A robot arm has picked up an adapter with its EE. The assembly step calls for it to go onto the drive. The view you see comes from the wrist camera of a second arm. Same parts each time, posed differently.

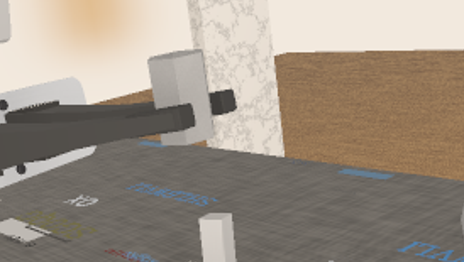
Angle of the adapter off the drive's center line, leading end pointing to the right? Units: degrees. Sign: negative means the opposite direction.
3
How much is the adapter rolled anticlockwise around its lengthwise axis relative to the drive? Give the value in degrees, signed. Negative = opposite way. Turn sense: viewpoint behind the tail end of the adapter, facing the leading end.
-4
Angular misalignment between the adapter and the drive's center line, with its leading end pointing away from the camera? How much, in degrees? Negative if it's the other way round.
5
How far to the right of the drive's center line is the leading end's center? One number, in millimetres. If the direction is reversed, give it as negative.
-7
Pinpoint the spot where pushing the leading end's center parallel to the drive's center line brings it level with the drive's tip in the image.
(197, 219)
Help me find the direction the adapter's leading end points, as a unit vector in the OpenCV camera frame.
[0.16, 0.93, 0.34]
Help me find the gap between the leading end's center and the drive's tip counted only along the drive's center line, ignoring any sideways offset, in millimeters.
30

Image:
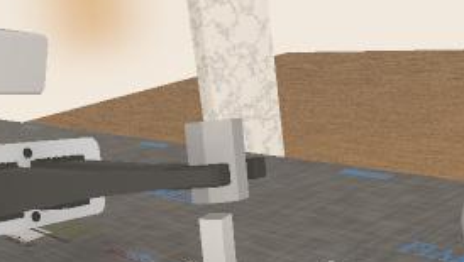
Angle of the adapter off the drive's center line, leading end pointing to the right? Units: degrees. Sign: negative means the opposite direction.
0
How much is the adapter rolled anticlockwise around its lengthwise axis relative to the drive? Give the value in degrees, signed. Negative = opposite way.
-24
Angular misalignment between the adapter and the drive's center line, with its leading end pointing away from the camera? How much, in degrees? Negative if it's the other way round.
-8
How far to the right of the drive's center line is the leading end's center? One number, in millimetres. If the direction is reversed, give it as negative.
3
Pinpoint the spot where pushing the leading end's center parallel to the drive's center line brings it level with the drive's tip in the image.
(222, 212)
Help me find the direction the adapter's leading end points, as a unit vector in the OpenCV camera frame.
[0.10, 0.99, 0.14]
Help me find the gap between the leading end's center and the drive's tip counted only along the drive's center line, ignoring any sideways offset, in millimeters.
5

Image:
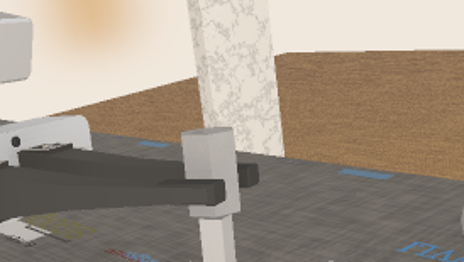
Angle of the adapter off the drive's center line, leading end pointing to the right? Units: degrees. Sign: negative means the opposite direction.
0
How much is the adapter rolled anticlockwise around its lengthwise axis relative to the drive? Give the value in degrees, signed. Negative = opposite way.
0
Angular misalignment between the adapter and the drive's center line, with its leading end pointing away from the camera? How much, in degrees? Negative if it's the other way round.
0
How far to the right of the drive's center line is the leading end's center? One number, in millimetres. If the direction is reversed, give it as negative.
0
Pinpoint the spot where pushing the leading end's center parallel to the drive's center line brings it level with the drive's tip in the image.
(215, 216)
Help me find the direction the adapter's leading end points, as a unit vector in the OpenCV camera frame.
[0.11, 0.96, 0.27]
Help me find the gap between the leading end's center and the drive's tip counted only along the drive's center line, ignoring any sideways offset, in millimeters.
2

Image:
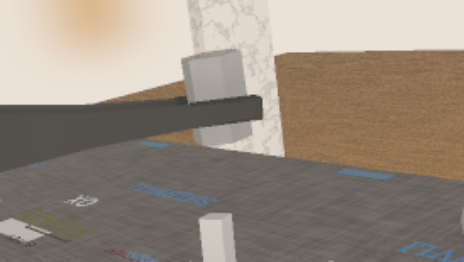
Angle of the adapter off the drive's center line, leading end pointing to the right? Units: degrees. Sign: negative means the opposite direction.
4
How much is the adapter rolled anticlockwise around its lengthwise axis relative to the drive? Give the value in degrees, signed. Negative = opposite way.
14
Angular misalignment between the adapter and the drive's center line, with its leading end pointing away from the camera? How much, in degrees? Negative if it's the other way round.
4
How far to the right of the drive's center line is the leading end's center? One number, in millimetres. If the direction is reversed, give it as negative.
6
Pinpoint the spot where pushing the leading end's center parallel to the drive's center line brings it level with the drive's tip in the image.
(230, 216)
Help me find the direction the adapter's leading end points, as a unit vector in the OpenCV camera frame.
[0.17, 0.93, 0.34]
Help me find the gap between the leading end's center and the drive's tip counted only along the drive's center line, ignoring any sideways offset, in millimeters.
29

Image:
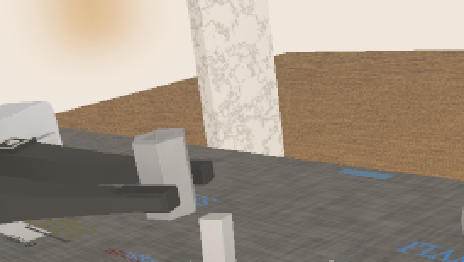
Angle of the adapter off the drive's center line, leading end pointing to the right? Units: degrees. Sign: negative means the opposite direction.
4
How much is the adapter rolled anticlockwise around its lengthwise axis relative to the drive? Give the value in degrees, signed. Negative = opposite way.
-4
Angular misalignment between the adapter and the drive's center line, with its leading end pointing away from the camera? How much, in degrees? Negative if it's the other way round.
7
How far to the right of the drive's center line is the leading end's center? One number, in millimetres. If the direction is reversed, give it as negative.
-16
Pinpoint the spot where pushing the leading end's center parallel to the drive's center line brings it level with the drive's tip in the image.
(172, 214)
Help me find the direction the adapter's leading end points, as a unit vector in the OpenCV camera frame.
[0.17, 0.91, 0.38]
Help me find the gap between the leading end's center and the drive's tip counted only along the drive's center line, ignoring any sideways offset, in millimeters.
1

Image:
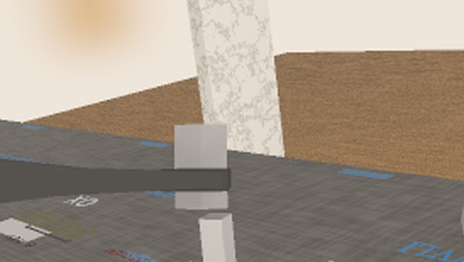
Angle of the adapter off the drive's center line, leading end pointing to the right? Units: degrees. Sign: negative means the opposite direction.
-5
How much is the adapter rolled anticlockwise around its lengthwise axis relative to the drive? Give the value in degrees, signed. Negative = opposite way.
-1
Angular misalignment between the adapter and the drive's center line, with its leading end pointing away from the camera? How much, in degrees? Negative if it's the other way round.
-10
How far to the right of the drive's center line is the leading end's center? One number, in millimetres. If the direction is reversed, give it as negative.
-5
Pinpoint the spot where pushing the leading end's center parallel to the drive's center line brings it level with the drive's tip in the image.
(202, 220)
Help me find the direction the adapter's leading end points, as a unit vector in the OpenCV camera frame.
[0.01, 0.99, 0.10]
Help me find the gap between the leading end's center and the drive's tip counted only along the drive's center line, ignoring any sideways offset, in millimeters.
5
